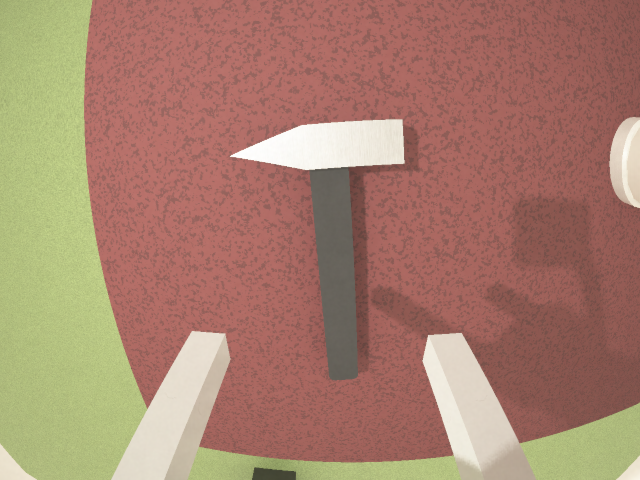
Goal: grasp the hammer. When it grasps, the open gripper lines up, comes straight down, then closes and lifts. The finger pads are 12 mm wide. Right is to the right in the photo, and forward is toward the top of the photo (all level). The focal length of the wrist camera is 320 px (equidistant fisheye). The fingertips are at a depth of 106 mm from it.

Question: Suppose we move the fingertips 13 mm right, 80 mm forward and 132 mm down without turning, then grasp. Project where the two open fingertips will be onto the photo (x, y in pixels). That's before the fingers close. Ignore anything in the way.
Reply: [294, 115] and [398, 117]

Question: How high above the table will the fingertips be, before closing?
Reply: 10 mm

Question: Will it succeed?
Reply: No.
